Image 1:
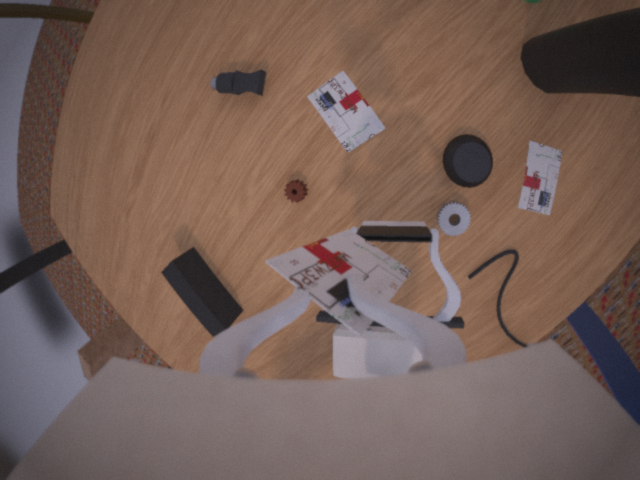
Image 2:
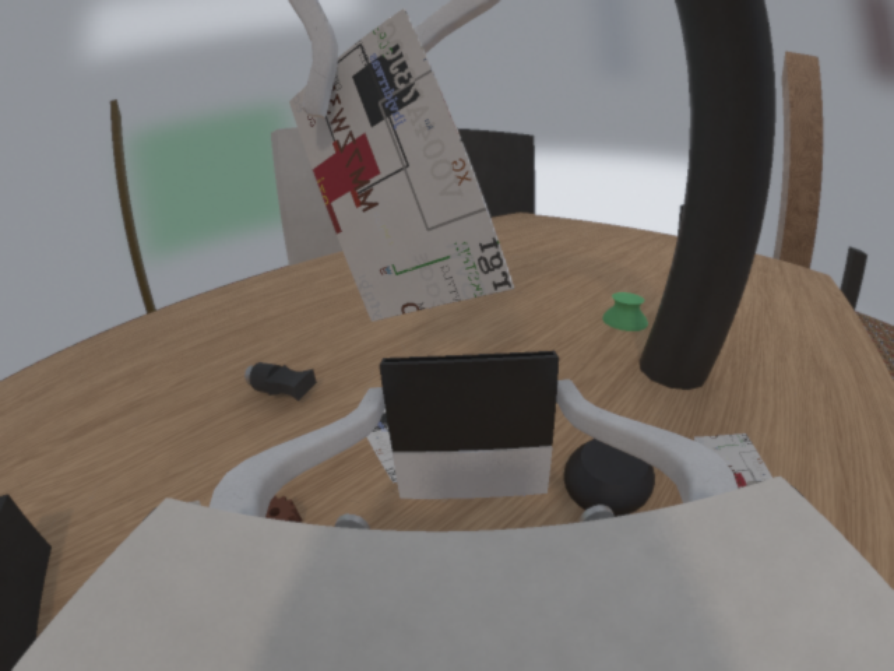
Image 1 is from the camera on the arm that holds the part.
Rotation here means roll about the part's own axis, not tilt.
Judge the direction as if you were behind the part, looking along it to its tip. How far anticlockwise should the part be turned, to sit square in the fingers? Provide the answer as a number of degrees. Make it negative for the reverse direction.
29
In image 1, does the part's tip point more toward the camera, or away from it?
away
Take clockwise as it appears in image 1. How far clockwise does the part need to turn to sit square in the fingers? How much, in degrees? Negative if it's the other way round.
-29
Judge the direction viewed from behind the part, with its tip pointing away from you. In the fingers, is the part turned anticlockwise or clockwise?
clockwise
